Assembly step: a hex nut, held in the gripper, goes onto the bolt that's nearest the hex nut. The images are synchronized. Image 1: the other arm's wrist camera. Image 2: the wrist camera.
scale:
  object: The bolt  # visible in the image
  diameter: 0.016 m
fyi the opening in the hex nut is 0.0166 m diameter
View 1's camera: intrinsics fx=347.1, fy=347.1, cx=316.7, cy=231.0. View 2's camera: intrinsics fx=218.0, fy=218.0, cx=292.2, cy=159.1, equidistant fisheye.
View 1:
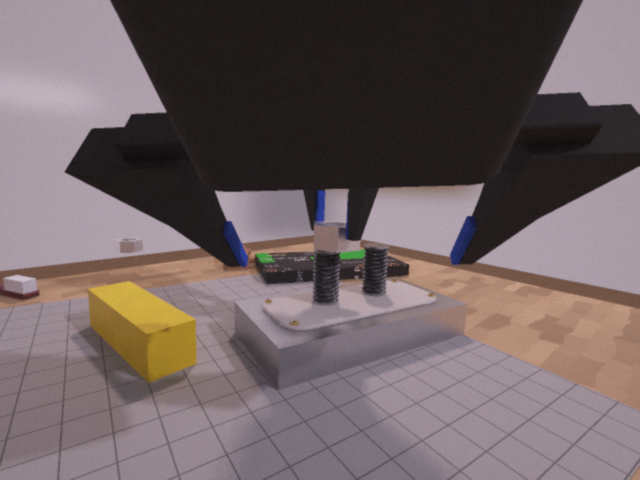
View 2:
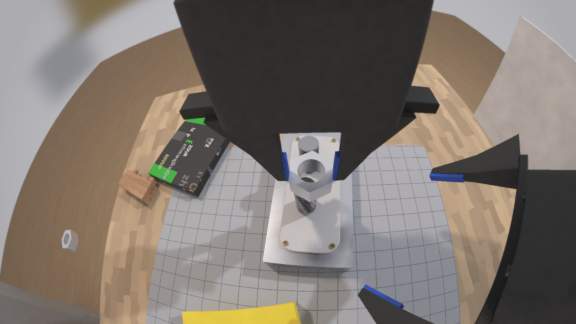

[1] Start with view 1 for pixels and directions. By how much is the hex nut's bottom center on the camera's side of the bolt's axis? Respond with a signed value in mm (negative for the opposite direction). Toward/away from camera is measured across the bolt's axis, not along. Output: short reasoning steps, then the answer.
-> View 1: bottom at [335, 247], bolt at [327, 249]
View 2: bottom at [311, 181], bolt at [305, 186]
Let g be the gap along the axis, d the offset away from view 1's camera, and s the offset to the right in view 1
s ≈ 4.8 mm
In view 1 it looks 1.4 mm out along the axis: 0.98 g + 0.2 d = 1.4
In view 2 it looks 4.3 mm across the axis (right is positive): -0.76 d + 0.65 s = 4.3
Solving: g = 1.7 mm, d = -1.6 mm
Final answer: 1.6
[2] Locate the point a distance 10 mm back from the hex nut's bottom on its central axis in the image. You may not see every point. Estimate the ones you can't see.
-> [336, 230]
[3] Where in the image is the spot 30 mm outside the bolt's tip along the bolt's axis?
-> [329, 197]
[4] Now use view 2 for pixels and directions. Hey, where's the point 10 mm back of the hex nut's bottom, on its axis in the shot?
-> [311, 173]
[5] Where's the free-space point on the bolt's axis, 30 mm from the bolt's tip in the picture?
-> [303, 160]
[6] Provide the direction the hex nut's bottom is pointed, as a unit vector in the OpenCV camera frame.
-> [0.08, 0.57, 0.81]
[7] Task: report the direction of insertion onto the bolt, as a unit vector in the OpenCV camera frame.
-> [0.08, 0.57, 0.81]
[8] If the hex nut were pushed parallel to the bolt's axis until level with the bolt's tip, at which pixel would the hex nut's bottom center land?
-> [311, 182]
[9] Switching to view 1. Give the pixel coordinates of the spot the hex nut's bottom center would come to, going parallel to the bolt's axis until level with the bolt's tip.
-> [335, 250]
